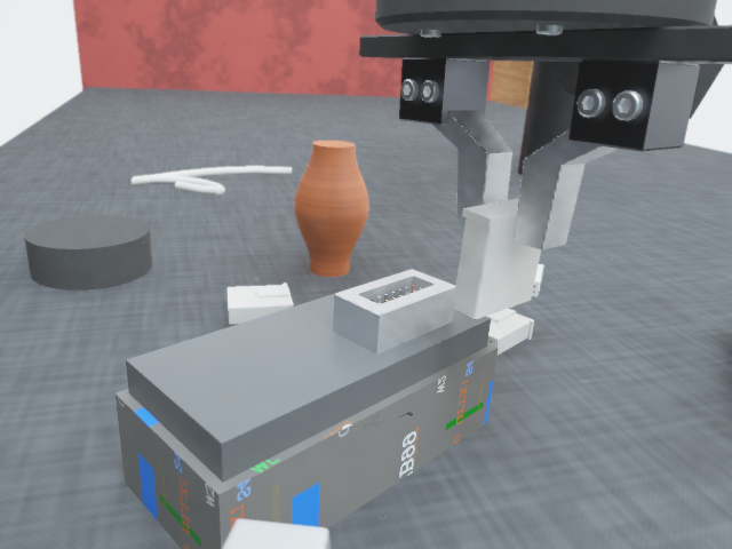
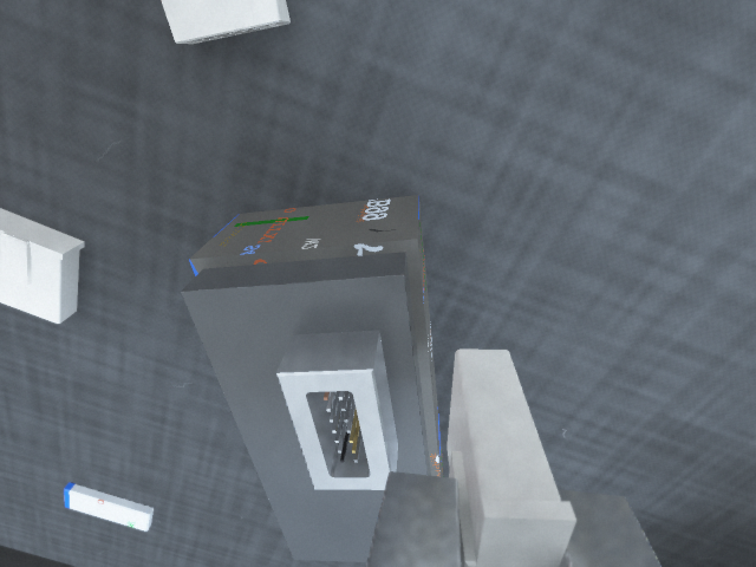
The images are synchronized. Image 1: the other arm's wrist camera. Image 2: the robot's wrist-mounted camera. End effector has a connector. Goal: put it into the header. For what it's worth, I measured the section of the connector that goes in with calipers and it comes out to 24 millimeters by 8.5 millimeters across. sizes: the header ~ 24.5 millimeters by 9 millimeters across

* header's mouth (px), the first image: (397, 289)
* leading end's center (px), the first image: (492, 304)
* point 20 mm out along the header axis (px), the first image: (402, 223)
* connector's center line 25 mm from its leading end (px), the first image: (508, 218)
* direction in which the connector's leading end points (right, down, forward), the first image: [-0.08, 0.91, 0.40]
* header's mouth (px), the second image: (340, 437)
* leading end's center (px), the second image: (475, 402)
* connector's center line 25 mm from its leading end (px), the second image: (507, 555)
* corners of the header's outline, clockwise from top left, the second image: (304, 392), (352, 390), (371, 477), (329, 477)
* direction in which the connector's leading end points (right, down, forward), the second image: [0.05, -0.51, 0.86]
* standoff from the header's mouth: 1.7 mm
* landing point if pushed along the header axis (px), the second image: (474, 395)
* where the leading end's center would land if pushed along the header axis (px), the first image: (491, 309)
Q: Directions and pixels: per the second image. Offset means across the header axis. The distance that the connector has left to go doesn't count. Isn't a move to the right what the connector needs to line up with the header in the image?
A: No
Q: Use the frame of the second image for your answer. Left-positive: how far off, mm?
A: -24.5 mm
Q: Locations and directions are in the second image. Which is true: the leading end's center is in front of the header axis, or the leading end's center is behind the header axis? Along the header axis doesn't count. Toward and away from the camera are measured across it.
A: in front
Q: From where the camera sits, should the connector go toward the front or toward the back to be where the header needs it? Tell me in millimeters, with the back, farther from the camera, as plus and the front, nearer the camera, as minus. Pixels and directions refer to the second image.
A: +13.9 mm
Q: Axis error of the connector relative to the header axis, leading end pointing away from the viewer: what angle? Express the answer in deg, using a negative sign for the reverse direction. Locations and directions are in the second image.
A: -1
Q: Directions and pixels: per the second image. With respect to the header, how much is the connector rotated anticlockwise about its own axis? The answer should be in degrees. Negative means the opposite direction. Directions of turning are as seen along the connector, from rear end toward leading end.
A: -6
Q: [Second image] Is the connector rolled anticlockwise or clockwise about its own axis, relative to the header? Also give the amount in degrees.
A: clockwise, 6°
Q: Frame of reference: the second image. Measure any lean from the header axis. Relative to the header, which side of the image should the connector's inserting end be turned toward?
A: Right
